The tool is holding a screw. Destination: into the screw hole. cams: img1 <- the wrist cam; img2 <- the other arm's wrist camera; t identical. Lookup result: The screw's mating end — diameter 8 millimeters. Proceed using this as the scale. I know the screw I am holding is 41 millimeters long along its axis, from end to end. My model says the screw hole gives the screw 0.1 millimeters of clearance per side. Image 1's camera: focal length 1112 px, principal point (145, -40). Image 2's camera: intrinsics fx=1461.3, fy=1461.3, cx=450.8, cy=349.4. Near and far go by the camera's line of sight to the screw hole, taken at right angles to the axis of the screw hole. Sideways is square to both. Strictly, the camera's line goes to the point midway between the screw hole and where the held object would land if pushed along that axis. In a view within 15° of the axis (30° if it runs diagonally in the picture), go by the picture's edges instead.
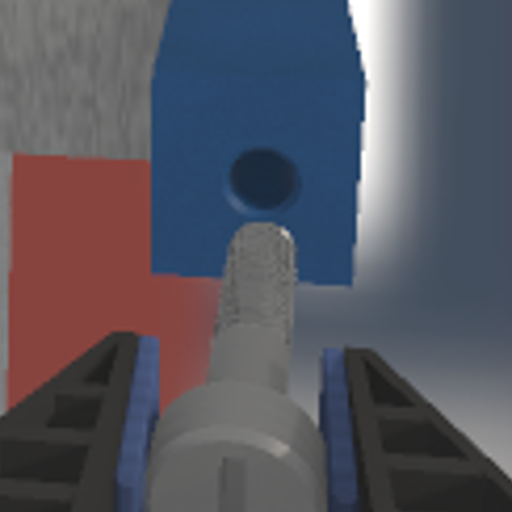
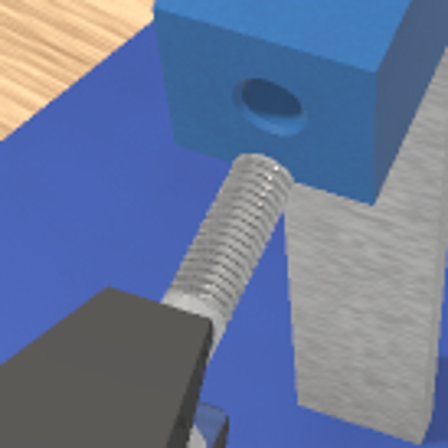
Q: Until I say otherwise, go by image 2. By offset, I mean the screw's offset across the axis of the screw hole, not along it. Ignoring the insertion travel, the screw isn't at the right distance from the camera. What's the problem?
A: It's too close to the camera.
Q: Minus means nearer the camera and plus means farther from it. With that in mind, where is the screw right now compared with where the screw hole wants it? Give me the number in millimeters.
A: -1.5 mm
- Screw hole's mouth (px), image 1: (261, 183)
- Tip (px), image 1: (262, 250)
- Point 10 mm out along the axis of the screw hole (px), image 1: (261, 224)
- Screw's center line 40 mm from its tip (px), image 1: (233, 499)
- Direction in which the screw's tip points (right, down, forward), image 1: [0.16, -0.27, 0.95]
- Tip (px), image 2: (265, 173)
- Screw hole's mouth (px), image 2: (269, 107)
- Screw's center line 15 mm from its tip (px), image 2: (214, 273)
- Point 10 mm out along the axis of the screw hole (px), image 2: (237, 167)
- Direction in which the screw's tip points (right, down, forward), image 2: [0.33, -0.83, 0.45]
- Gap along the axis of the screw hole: 9.8 mm
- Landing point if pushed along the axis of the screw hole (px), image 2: (295, 113)
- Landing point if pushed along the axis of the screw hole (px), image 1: (263, 208)
